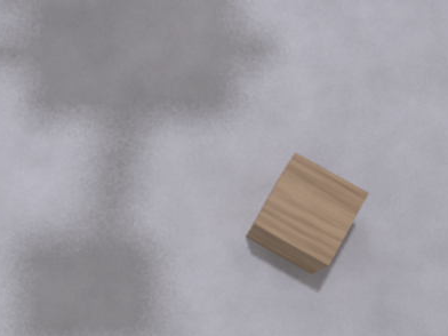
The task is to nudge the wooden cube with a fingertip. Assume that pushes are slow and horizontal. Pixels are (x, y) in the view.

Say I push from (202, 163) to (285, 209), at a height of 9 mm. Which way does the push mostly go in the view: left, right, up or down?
right

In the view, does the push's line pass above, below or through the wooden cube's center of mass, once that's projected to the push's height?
Through it

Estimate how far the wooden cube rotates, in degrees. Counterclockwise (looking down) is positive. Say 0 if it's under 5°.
0
